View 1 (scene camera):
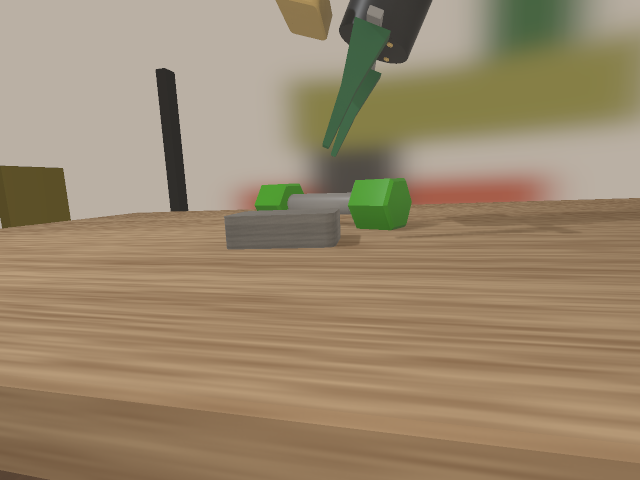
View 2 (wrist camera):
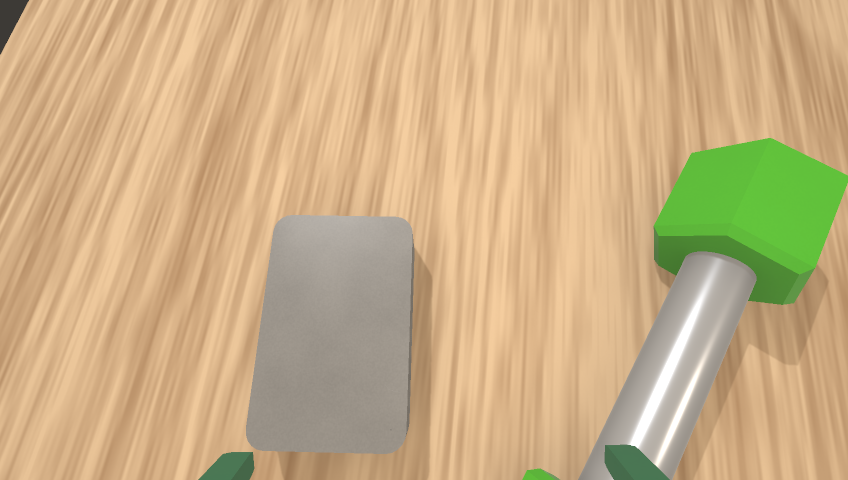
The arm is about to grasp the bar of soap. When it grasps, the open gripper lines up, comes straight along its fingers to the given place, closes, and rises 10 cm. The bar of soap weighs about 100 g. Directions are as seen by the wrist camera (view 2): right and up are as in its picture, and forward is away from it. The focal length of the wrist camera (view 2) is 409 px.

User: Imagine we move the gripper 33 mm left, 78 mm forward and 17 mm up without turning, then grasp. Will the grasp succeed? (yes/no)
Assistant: yes

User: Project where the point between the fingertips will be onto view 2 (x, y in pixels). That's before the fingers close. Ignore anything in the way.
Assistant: (350, 320)

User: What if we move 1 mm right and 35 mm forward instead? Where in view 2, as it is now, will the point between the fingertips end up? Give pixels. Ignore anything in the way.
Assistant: (430, 399)
